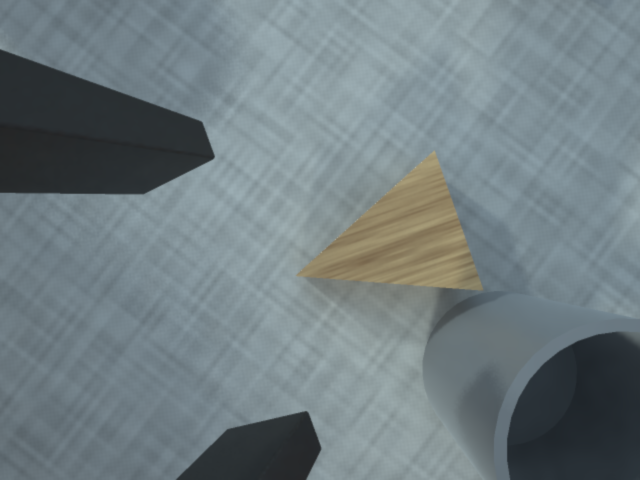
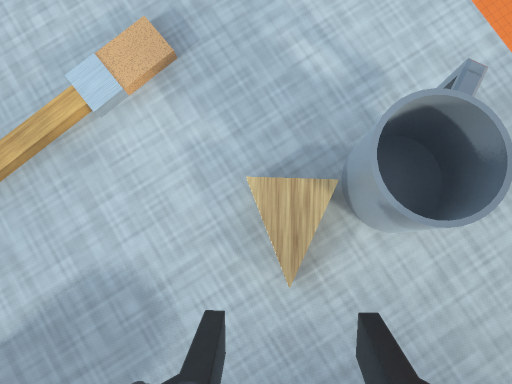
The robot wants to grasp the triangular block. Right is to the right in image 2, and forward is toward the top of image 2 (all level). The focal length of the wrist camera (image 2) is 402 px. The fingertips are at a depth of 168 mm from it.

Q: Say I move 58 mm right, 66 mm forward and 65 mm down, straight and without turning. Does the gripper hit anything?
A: Yes.

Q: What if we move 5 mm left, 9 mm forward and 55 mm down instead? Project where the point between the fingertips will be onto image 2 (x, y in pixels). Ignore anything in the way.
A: [276, 295]

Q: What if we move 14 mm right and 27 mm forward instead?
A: [323, 268]

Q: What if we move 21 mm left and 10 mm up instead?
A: [238, 339]

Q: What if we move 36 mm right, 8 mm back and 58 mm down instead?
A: [349, 326]

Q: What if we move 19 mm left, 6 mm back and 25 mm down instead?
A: [248, 336]

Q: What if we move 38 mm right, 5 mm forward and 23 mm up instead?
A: [400, 333]
